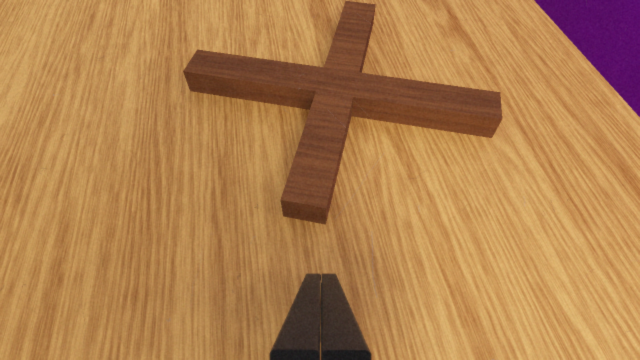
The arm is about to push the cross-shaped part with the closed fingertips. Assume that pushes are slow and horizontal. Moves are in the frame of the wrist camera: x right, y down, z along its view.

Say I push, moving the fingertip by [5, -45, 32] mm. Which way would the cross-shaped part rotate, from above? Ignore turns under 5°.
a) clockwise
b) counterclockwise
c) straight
c
